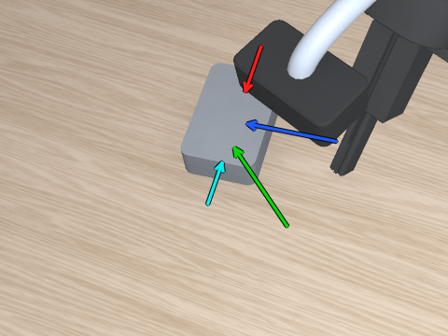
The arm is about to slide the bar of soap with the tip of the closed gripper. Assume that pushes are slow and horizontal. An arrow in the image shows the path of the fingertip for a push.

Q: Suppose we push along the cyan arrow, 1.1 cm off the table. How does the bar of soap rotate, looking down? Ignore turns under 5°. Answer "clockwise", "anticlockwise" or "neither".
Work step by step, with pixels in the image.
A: The push goes from (207, 204) to (221, 163).
In the image, it goes mostly up.
The center of mass is at (233, 122).
The push's line passes through the center of mass.
Pushing up, through the center of mass, slides it with almost no turn.
Answer: neither
